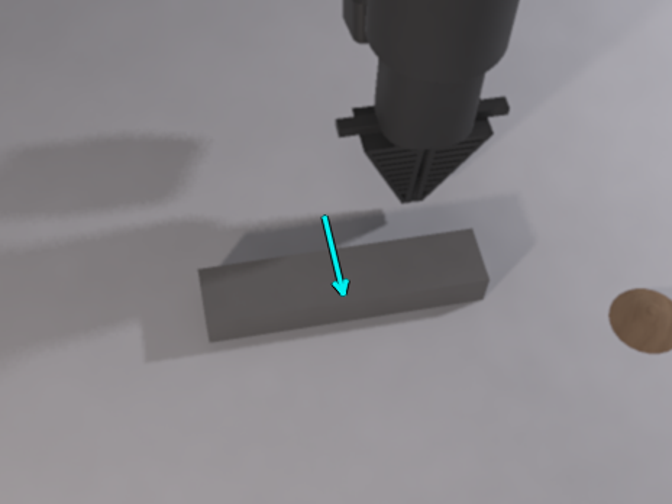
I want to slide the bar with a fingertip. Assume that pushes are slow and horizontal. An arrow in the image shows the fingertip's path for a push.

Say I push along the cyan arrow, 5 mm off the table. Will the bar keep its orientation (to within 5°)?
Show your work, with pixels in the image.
The push goes from [324, 217] to [343, 293].
In the image, it goes mostly down.
The center of mass is at [342, 284]. Projected to the push's height, it's at [342, 290].
The push's line passes through the center of mass.
Pushing down, through the center of mass, slides it with almost no turn.
Answer: Yes
